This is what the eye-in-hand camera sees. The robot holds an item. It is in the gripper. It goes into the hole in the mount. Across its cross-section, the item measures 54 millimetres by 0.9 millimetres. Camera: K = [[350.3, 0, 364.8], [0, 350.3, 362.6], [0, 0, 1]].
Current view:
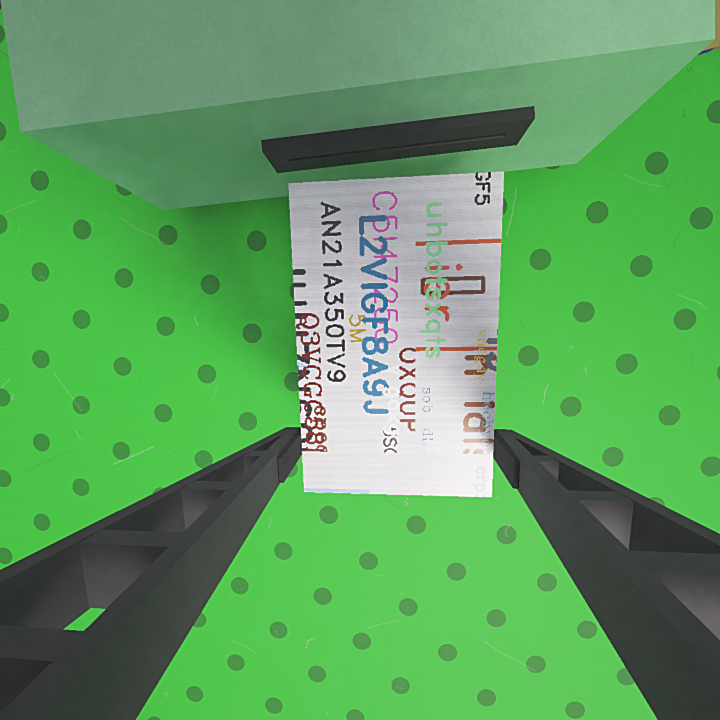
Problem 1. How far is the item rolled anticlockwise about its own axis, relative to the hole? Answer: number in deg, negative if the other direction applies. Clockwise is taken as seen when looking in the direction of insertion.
1
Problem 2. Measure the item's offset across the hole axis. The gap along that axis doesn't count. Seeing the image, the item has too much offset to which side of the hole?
The left
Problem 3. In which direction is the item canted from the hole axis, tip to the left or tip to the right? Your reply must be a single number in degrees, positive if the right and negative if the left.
4
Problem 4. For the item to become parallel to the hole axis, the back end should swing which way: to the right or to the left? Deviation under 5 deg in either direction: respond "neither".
neither
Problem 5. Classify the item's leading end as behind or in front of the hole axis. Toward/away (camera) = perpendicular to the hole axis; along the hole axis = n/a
In front
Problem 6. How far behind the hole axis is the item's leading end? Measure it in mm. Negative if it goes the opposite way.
-1.2
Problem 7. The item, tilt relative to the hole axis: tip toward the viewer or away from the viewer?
Toward
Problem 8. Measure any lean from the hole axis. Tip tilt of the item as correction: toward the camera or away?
As correction, the tip should be tilted 4° away from the camera.
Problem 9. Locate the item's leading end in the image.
[393, 177]
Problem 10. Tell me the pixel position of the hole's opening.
[394, 148]
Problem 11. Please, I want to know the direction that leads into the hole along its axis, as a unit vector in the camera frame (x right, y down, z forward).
[-0.08, -0.99, -0.08]
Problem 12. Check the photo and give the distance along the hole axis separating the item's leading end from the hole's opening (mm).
7.6 mm
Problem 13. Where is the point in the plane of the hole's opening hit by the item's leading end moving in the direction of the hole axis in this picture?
[390, 146]
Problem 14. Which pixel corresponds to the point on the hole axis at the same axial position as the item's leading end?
[396, 179]
